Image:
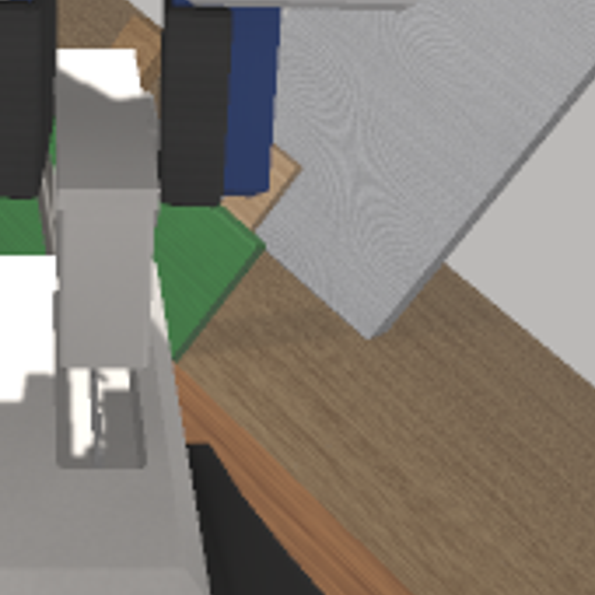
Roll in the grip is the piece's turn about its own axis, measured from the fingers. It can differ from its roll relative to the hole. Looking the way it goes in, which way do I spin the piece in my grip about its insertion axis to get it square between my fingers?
Clockwise
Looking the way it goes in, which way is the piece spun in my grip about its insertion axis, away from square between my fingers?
Counterclockwise
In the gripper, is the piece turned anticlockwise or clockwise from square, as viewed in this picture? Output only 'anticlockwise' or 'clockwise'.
anticlockwise
